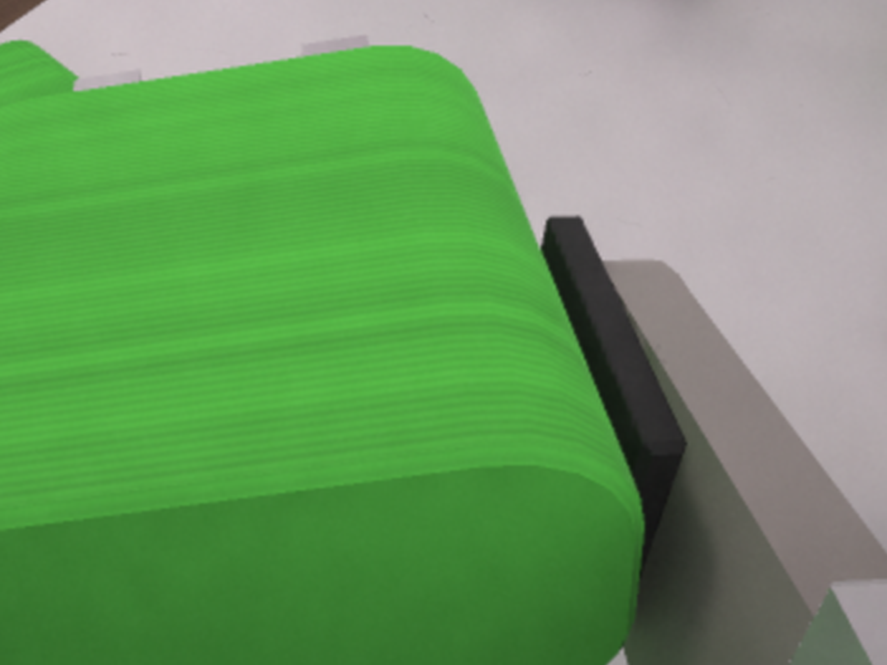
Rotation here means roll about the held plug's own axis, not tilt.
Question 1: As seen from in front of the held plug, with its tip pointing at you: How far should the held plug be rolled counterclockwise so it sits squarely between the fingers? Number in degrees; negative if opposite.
8
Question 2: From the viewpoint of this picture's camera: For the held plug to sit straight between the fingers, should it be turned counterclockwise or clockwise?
clockwise
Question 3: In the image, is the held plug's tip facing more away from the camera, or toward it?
away
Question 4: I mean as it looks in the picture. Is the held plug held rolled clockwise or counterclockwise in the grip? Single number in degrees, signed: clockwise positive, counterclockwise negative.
-8
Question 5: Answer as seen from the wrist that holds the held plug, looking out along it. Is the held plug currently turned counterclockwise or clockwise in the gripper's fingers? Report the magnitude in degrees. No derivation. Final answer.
counterclockwise, 8°
